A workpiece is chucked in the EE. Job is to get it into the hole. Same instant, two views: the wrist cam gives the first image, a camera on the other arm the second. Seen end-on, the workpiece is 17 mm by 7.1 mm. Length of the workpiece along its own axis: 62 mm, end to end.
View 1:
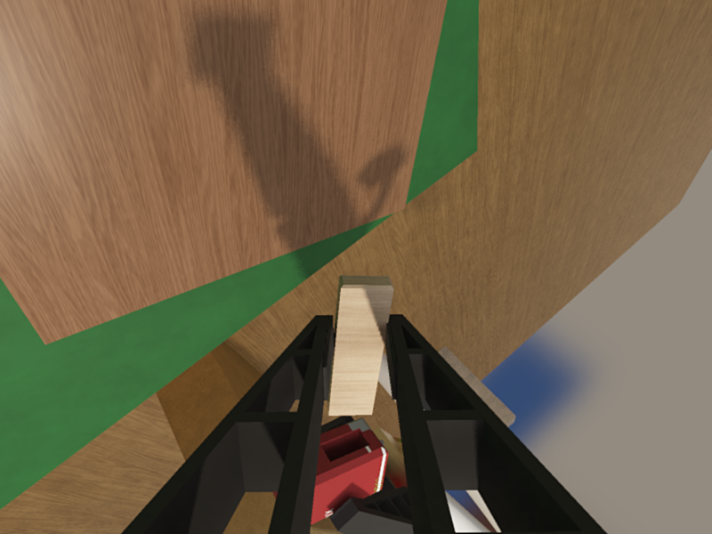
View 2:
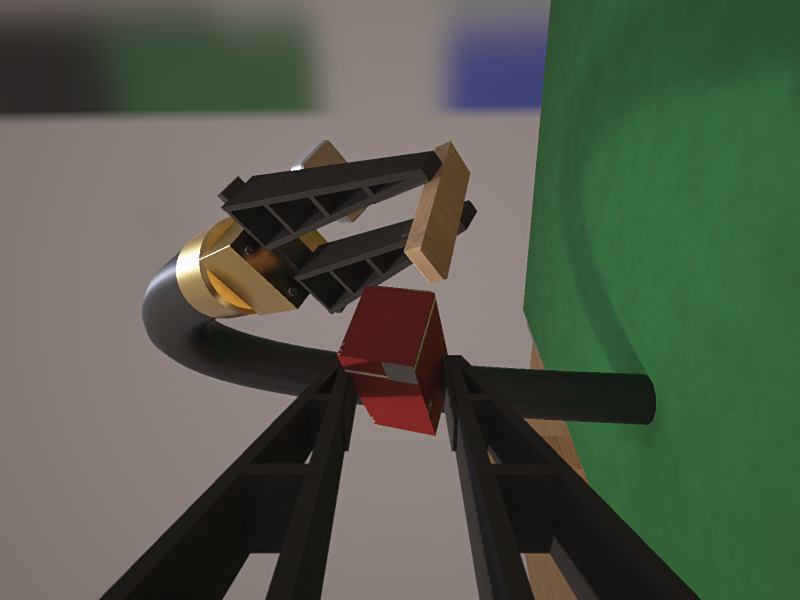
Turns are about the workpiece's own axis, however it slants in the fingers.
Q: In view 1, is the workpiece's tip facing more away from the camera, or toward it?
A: away
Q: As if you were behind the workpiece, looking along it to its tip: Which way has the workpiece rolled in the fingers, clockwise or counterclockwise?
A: counterclockwise
